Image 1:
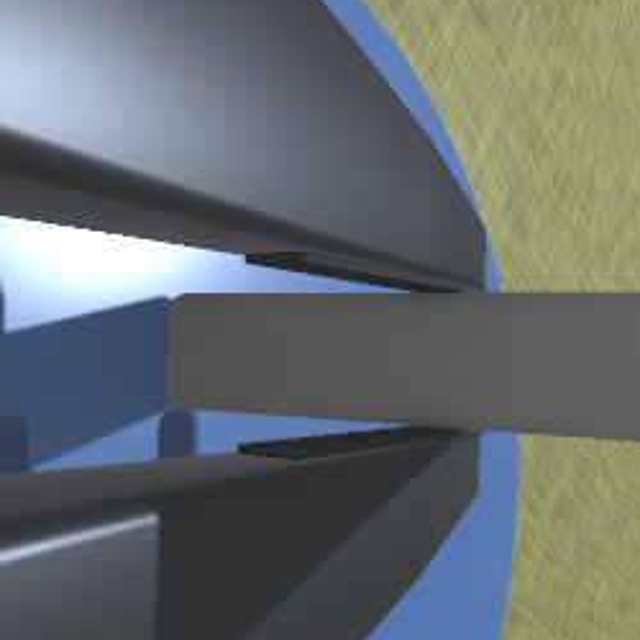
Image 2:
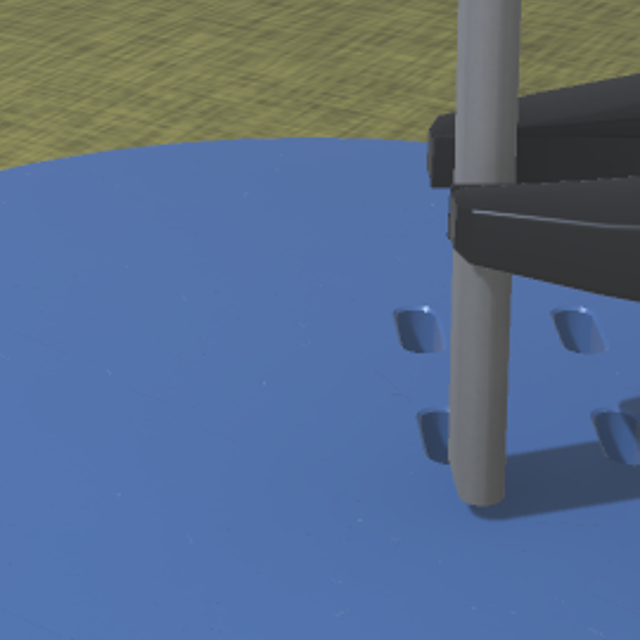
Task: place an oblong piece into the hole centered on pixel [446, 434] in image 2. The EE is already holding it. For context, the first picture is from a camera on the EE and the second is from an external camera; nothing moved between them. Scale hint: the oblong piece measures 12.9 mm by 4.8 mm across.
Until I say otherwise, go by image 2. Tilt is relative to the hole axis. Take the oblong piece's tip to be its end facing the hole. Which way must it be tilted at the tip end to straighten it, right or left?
left
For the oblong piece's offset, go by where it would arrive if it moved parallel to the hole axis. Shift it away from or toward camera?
Away
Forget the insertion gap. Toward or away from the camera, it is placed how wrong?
Too much toward the camera
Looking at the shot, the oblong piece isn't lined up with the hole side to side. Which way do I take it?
Left
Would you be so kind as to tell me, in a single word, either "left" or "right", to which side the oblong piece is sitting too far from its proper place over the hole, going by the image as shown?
right
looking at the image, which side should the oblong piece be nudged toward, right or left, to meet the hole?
left
